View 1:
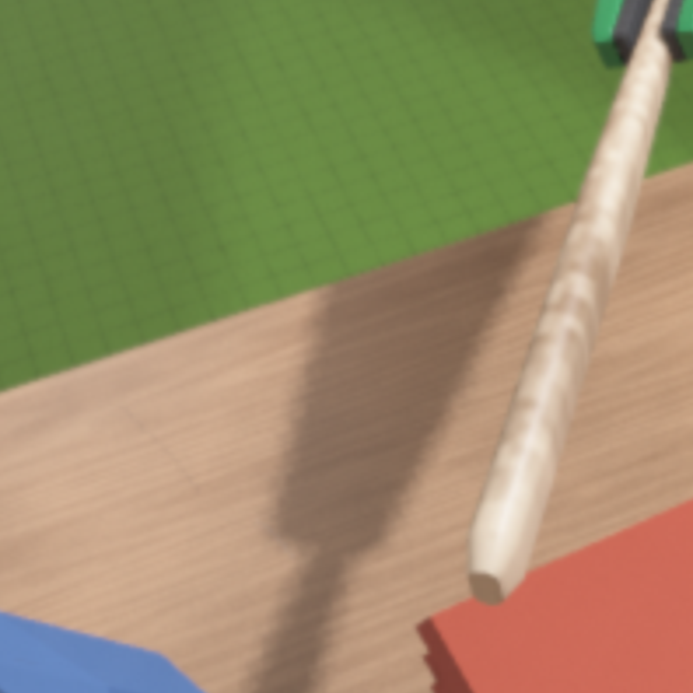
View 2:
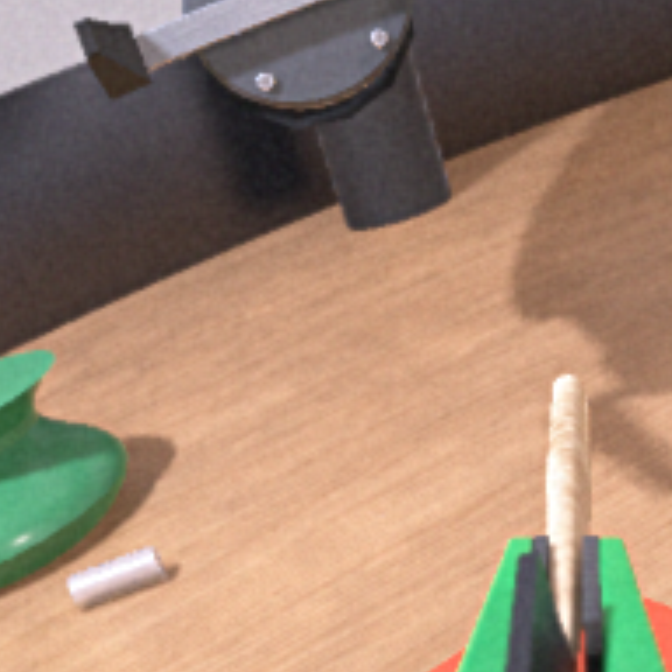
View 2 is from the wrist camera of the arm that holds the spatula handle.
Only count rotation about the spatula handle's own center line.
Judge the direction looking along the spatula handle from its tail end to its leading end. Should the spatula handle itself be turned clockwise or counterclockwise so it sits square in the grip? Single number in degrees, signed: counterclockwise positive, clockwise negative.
-15.8
